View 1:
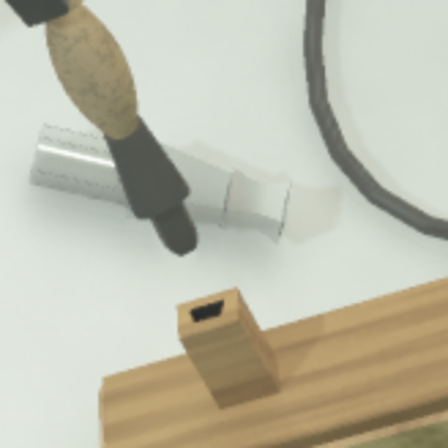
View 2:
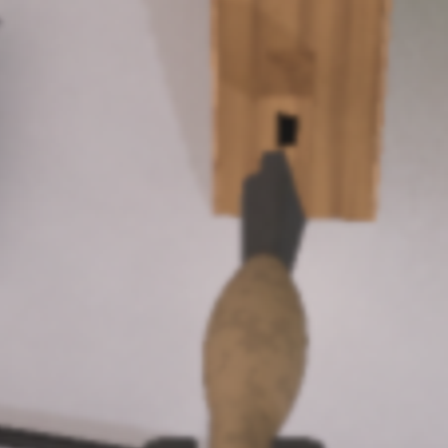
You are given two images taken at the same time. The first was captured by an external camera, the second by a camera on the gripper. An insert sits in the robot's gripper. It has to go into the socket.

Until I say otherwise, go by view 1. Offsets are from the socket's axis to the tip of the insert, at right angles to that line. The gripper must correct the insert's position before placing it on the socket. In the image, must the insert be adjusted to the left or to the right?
To the left
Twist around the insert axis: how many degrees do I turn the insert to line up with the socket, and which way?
18°, clockwise
